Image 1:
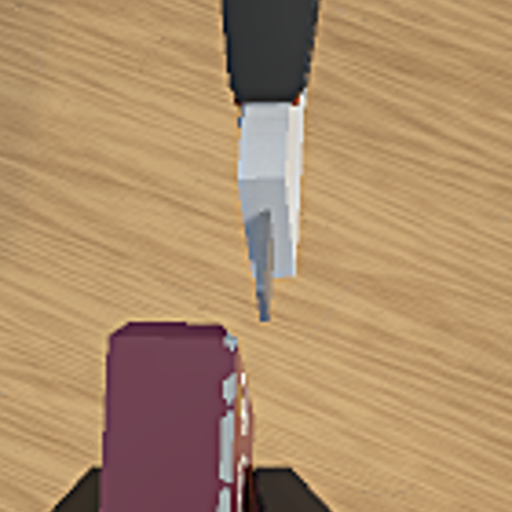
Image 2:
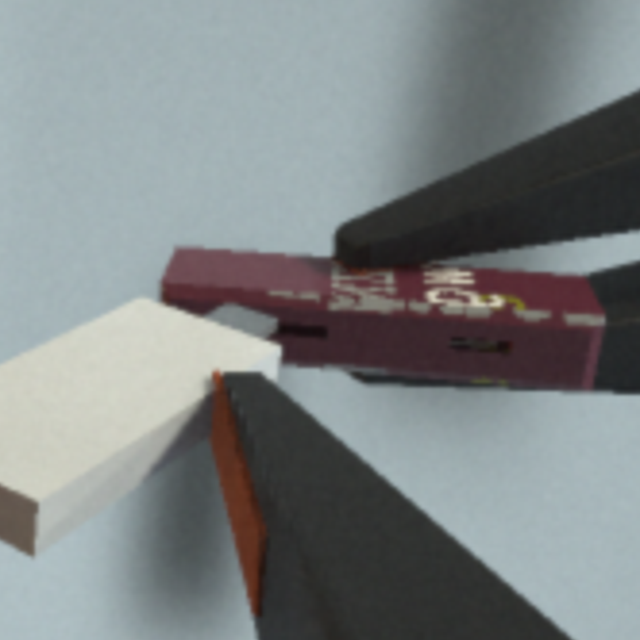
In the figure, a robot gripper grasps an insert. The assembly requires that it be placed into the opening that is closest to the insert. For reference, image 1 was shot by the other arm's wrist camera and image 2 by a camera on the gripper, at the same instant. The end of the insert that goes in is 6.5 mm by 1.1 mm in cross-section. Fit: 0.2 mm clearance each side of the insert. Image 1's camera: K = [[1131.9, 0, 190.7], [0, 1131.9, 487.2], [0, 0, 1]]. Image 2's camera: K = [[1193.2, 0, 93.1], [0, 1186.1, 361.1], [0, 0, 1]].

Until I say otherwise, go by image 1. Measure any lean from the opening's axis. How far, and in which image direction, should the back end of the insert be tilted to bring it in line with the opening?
2° to the left

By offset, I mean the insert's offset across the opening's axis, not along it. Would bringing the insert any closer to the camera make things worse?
No

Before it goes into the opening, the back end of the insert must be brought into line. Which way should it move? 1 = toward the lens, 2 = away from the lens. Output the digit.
1

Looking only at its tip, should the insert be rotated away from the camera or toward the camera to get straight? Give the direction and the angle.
Away from the camera, 24°

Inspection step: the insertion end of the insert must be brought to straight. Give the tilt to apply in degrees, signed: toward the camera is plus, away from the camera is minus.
-24°

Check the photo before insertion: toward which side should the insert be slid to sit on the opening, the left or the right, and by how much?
The left, 5 mm

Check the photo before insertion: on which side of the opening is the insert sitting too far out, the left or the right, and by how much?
The right, 5 mm

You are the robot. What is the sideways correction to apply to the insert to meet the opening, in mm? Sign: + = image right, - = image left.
-5 mm
